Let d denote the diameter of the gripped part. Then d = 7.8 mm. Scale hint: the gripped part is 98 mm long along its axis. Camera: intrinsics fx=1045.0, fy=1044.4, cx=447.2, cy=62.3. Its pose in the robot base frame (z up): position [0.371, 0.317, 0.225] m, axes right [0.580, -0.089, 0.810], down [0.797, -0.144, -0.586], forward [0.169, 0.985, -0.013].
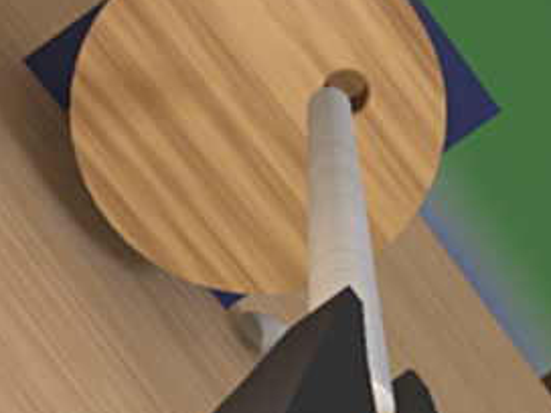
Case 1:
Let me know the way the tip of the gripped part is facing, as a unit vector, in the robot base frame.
[-0.11, 0.99, 0.03]

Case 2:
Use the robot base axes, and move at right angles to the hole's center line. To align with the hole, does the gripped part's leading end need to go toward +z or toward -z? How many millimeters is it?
+z, 1 mm

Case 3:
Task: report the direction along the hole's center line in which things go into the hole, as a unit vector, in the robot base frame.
[0.00, 1.00, 0.00]

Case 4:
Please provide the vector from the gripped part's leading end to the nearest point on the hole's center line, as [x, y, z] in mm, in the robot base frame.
[3.7, 0.0, 0.8]

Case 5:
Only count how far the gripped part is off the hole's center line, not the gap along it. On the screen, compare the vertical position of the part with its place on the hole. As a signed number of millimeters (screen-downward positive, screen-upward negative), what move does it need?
+3 mm

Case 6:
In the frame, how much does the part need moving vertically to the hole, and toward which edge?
3 mm, toward the bottom edge

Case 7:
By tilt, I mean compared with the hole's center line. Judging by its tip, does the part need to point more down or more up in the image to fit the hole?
down

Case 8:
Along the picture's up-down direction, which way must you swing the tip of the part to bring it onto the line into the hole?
Downward

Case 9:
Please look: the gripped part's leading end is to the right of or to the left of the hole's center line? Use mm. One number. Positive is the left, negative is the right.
3

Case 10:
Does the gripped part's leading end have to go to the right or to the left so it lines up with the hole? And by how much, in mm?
right, 3 mm

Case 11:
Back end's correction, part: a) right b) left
b

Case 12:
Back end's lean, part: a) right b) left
a
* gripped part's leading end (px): [328, 107]
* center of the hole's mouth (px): [345, 92]
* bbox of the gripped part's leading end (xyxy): [307, 86, 350, 127]
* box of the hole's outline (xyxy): [322, 70, 368, 115]
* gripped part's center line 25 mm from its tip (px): [332, 152]

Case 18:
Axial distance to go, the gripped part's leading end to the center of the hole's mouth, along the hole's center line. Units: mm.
Can't tell exactly from nearly end-on: probably 20 to 43 mm. A look from the side would help.
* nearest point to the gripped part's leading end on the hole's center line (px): [344, 121]
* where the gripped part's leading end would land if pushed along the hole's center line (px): [332, 81]
